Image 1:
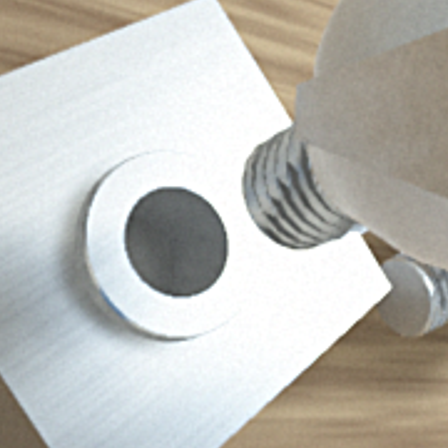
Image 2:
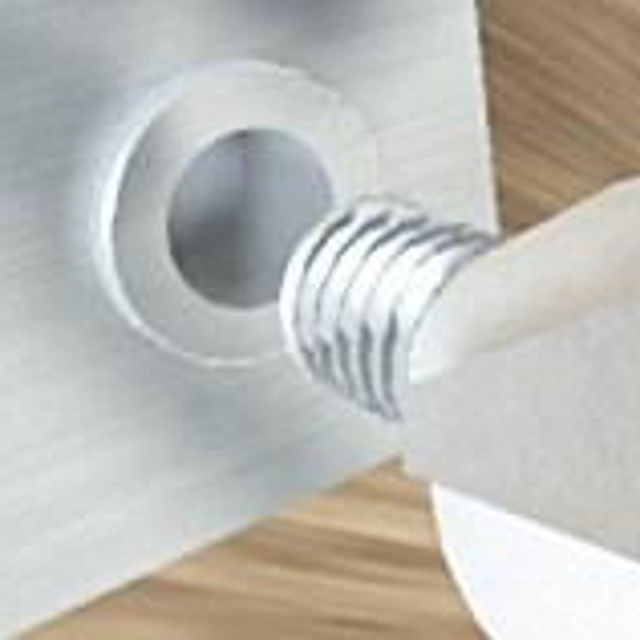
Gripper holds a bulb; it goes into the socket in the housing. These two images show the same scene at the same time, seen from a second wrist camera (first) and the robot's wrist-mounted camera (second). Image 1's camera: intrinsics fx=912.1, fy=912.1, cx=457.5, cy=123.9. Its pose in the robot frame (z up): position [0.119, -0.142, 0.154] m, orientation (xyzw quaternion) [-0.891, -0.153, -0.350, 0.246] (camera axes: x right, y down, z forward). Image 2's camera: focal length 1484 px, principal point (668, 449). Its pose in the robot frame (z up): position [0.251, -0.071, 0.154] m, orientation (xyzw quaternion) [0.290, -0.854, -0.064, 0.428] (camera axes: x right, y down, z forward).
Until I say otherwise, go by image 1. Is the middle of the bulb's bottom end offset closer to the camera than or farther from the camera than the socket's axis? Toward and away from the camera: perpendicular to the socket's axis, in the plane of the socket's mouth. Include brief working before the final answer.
Image 1: leading end at (291, 193), socket at (179, 240)
Image 2: leading end at (362, 292), socket at (254, 220)
Let g be the gap along the axis, d the offset away from image 1's camera, and s the offset downward in image 1
s ≈ 1.0 mm
In image 1 it looks 15.8 mm out along the axis: 0.54 g + 0.84 d - 0.01 s = 15.8
In image 2 it looks 10.0 mm out along the axis: 0.55 g - 0.68 d - 0.47 s = 10.0
Solving: g = 23.6 mm, d = 3.7 mm
Answer: Farther
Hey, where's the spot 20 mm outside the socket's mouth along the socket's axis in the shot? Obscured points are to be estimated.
(253, 204)
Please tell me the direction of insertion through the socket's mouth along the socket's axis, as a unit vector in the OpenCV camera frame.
[-0.70, 0.33, 0.63]
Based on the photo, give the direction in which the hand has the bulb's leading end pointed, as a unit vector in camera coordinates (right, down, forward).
[-0.67, 0.32, 0.67]
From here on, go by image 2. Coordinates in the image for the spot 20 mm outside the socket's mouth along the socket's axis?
(376, 281)
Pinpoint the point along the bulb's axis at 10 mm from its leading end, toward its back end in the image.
(440, 328)
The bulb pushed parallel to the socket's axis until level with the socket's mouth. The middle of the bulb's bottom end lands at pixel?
(216, 217)
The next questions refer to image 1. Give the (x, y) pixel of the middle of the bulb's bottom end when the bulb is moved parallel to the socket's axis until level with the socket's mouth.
(201, 237)
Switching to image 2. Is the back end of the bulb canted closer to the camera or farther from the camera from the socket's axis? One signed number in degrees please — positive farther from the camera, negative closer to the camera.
2
